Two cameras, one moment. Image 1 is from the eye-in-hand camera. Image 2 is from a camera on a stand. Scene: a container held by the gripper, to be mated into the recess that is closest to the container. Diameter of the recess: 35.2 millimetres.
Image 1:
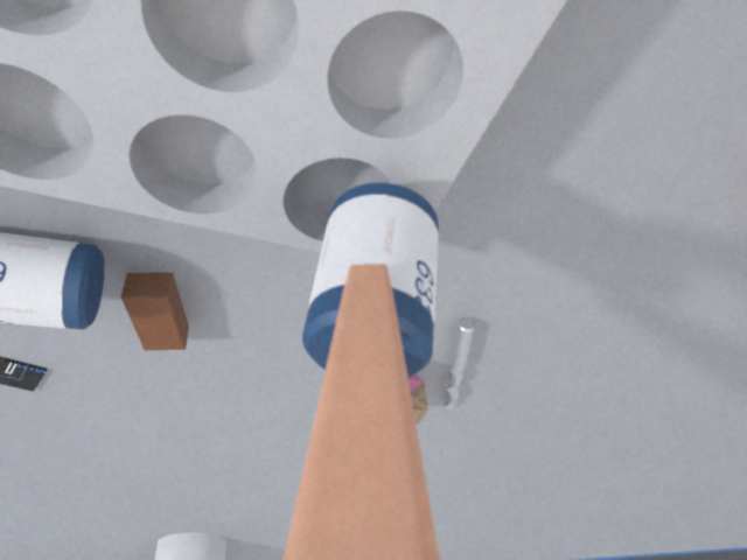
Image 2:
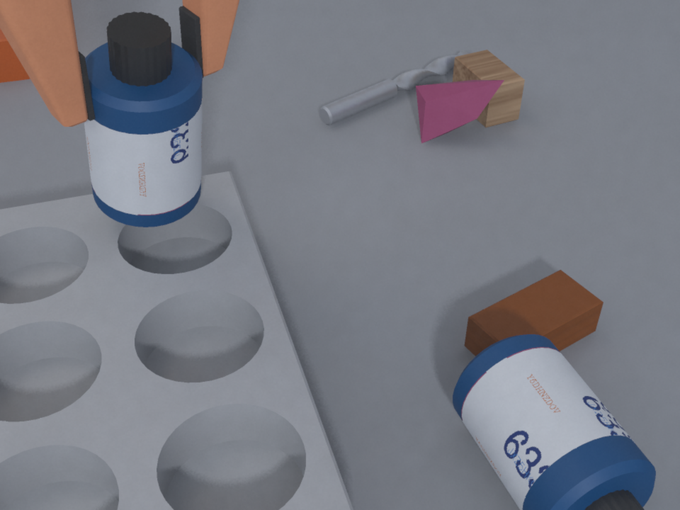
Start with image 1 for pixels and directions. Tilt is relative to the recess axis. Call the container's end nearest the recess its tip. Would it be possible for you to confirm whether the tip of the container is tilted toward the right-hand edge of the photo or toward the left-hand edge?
It is tilted toward the right-hand edge.
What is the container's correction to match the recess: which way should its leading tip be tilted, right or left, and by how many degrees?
Left, 11 degrees
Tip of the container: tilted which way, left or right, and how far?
11° to the right
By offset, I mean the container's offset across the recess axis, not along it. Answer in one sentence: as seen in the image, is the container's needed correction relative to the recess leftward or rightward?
Its needed correction is leftward.
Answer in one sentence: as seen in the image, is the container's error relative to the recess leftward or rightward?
Its error is rightward.
